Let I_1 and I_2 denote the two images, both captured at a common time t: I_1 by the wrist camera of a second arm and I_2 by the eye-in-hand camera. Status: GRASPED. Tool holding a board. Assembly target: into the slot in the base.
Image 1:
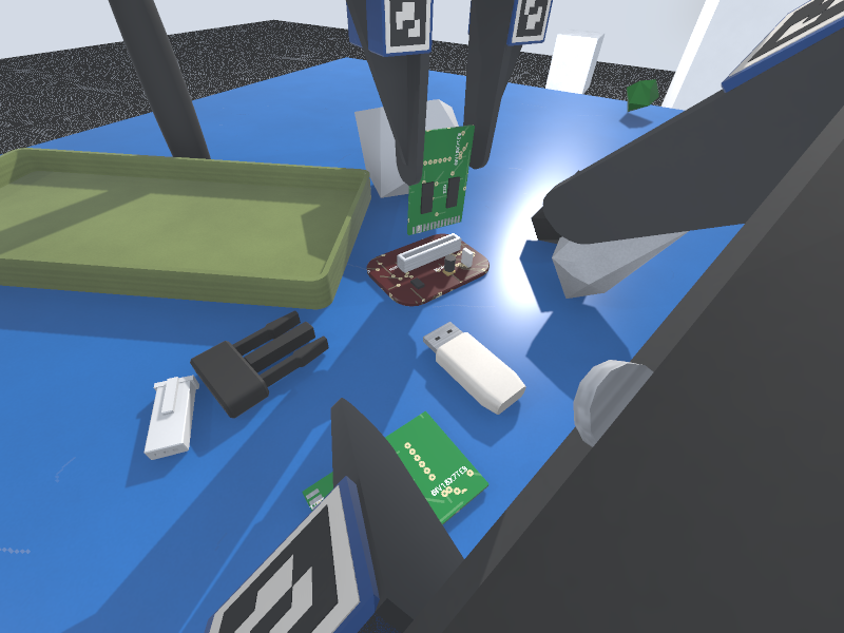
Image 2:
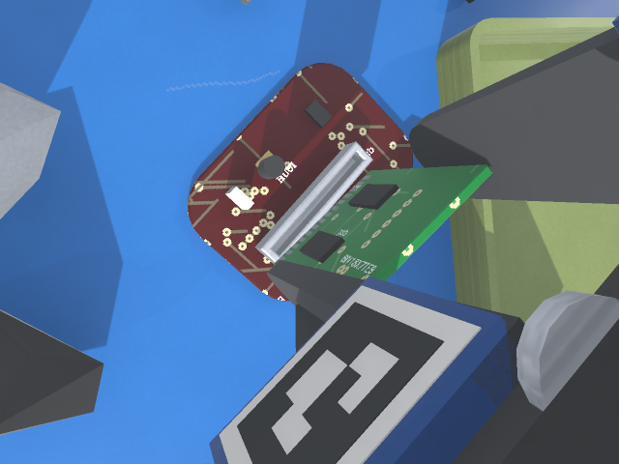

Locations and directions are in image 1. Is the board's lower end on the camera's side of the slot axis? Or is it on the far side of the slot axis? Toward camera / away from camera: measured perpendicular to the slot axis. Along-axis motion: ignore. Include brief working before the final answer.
Image 1: leading end at (435, 228), slot at (430, 246)
Image 2: leading end at (324, 218), slot at (319, 202)
Let g be the gap along the axis, d the offset away from image 1's camera, and s the offset to the right in image 1
s ≈ 1.8 mm
In image 1 it looks 8.6 mm out along the axis: 0.83 g + 0.55 d = 8.6
In image 2 it looks 3.6 mm across the axis (down is positive): 1.0 d + 0.1 s = 3.6
Solving: g = 8.1 mm, d = 3.4 mm
Answer: far side
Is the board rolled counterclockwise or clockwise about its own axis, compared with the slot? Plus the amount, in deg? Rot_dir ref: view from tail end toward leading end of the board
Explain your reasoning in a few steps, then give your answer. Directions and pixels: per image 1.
Across its leading end, its midline runs from (407, 235) to (460, 221)
Matched to the slot, that would run from (409, 236) to (459, 220)
So it's rolled about 4° clockwise
Answer: clockwise, 4°
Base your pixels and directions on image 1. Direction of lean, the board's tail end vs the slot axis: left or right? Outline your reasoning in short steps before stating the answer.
Leading end at (435, 228)
30 mm back along its center line: (440, 164)
If it were straight, that would be at (438, 166)
The difference has a component of 2.0 px right
At about 2.34 px/mm, that's 2.0 / 2.34 = 0.9 mm
Its tail end leans asin(0.9 / 30) = 2° that way, so its leading end points left
Answer: right
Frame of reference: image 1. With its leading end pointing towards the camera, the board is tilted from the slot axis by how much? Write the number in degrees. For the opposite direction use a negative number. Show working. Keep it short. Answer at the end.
If it were straight, the board would be seen about 59° from end-on
It's seen about 62° from end-on
Its tail end leans 62 - 59 = 3° away from the camera, so its leading end points towards the camera
Answer: +3
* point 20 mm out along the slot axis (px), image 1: (432, 208)
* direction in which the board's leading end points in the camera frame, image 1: [-0.06, 0.75, 0.66]
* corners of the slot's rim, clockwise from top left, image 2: (356, 151), (364, 159), (279, 256), (271, 248)
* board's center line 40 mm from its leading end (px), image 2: (405, 237)
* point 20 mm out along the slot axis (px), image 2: (350, 201)
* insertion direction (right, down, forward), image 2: [-0.30, -0.04, 0.95]
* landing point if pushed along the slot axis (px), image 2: (313, 218)
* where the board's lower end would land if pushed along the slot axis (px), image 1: (434, 242)
